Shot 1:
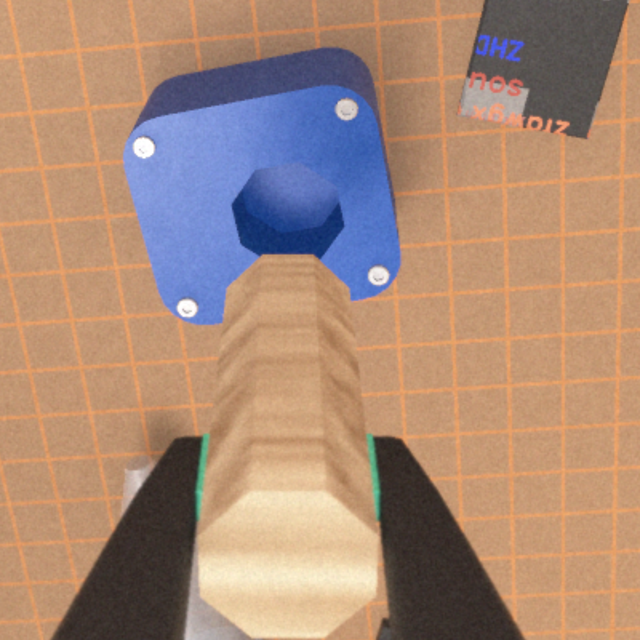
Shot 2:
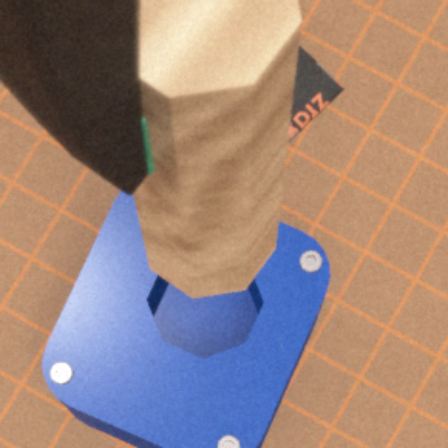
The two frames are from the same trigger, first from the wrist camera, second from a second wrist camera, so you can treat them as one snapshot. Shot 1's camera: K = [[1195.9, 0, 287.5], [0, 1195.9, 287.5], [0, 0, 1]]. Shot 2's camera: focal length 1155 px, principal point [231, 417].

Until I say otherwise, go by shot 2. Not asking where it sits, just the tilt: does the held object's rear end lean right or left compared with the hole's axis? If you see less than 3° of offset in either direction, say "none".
none
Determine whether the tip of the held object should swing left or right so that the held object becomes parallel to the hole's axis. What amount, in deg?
0°
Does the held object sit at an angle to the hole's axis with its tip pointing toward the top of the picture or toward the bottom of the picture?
down
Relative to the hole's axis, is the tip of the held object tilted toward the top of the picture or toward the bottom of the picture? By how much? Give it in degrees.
down, 3°
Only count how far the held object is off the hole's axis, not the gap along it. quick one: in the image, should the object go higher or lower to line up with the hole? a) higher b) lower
b
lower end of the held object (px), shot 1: [287, 311]
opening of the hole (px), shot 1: [287, 215]
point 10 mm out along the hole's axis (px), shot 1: [285, 234]
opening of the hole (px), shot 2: [205, 301]
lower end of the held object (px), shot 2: [208, 234]
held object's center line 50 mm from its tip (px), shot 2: [200, 99]
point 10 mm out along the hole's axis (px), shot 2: [204, 289]
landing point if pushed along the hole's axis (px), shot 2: [212, 295]
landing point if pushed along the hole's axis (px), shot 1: [296, 218]
